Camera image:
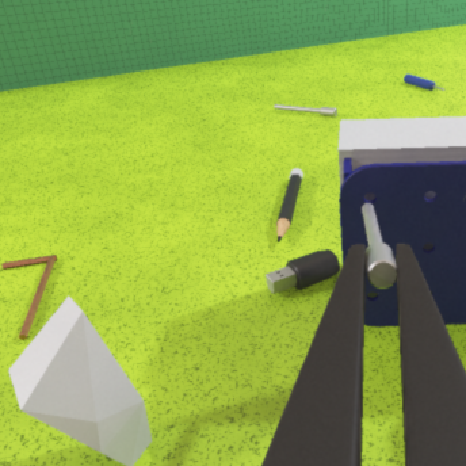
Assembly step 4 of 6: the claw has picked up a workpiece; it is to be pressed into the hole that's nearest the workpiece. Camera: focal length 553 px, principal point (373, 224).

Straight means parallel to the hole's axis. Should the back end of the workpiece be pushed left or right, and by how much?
Left, 3.1°

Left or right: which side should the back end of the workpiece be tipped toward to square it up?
Left

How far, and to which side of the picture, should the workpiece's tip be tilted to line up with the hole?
3.1° to the right

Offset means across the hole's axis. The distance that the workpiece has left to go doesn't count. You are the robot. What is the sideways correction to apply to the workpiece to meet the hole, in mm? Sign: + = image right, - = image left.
+1.1 mm

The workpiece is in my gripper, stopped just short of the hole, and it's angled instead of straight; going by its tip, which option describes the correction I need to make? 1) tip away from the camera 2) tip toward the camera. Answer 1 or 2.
2
